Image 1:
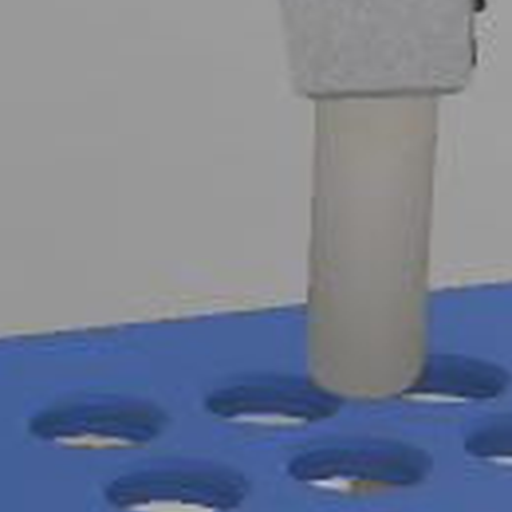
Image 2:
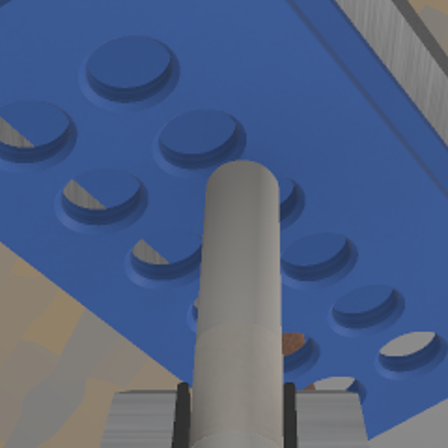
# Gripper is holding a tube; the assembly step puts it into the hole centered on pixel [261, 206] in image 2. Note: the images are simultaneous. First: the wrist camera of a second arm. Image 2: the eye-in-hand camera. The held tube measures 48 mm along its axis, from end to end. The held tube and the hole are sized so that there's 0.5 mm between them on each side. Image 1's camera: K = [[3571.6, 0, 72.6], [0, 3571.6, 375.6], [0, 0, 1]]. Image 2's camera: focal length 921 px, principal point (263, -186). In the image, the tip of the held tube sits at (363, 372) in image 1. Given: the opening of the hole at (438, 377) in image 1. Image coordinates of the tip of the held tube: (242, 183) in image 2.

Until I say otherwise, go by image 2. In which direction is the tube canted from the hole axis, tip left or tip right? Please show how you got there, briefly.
Tip at (242, 183)
30 mm back along its center line: (237, 398)
If it were straight, that would be at (280, 393)
The difference has a component of 43.3 px left
At about 8.76 px/mm, that's 43.3 / 8.76 = 4.9 mm
Its rear end leans asin(4.9 / 30) = 9° that way, so its tip points right
Final answer: right
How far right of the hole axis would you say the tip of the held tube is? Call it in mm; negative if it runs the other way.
-2.1
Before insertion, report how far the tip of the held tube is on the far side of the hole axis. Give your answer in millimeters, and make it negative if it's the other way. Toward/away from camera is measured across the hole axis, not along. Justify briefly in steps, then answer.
Image 2: tip at (242, 183), hole at (261, 206)
Image 1: tip at (363, 372), hole at (438, 377)
Let g be the gap along the axis, d the offset away from image 2's camera, and s the offset to the right in image 2
s ≈ -2.1 mm
In image 2 it looks -3.6 mm out along the axis: 0.78 g + 0.63 d + 0.01 s = -3.6
In image 1 it looks -6.7 mm across the axis (right is positive): 1.0 d - 0.08 s = -6.7
Solving: g = 1.0 mm, d = -6.9 mm
Final answer: -6.9
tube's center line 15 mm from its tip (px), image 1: (371, 221)
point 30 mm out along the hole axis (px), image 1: (458, 51)
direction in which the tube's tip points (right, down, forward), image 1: [-0.01, 0.87, 0.49]
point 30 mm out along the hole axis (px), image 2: (302, 414)
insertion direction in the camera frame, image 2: [-0.16, -0.46, 0.88]
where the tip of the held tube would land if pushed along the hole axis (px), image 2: (241, 178)
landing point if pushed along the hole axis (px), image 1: (362, 382)
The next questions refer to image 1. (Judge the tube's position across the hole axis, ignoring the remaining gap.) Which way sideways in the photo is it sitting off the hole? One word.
left
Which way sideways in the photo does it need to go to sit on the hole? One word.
right
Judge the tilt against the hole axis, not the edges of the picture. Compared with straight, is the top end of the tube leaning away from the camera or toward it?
Toward
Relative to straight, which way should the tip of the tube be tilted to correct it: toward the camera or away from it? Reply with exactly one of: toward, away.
toward
